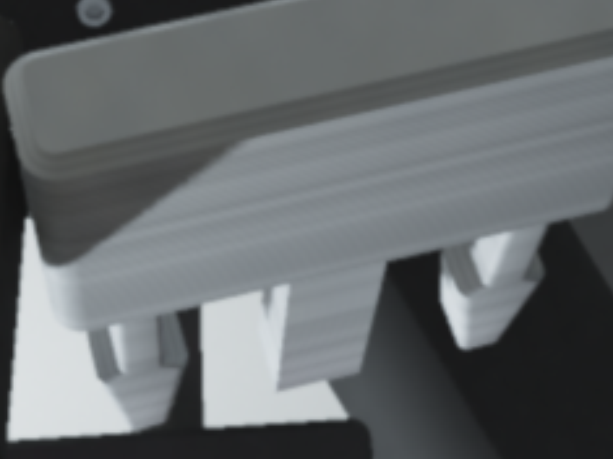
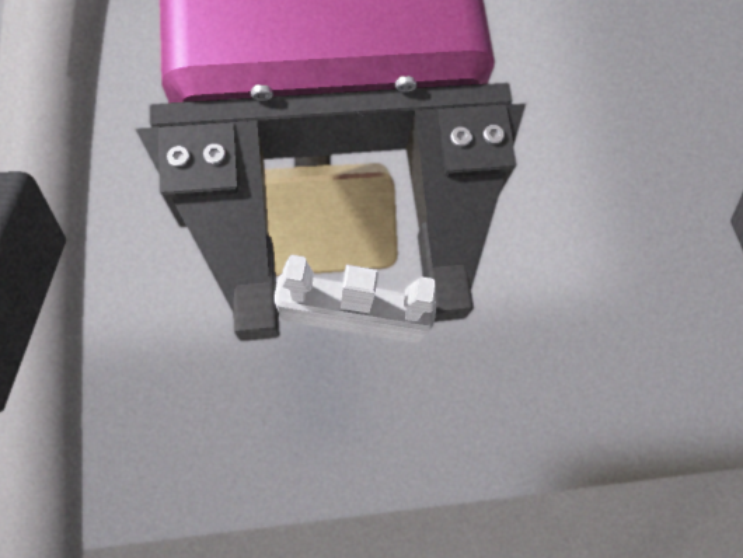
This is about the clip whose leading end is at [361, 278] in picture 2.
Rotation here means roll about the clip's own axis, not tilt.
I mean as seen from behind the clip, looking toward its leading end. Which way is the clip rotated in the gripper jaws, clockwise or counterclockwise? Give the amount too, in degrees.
Counterclockwise, 15 degrees
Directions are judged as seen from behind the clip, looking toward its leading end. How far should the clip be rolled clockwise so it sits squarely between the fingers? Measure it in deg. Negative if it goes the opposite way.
+15
